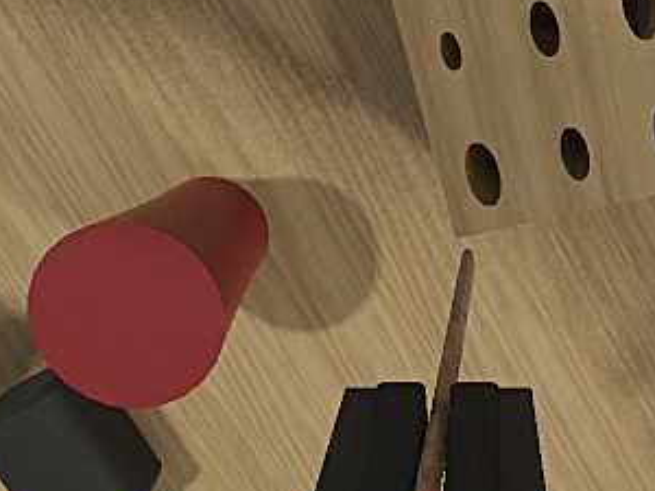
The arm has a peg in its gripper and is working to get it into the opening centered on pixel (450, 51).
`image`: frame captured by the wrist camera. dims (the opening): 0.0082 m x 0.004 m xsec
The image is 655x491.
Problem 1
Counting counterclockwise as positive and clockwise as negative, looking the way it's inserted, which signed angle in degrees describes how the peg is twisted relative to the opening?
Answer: -14°
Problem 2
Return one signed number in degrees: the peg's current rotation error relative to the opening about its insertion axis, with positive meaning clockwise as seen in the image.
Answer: 14
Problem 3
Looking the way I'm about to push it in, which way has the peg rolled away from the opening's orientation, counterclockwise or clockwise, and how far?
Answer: Clockwise, 14°.
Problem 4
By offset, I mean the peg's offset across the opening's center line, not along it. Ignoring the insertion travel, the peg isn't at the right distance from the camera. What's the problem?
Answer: It's too far from the camera.
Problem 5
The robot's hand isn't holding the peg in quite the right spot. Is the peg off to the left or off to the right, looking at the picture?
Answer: It's off to the right.
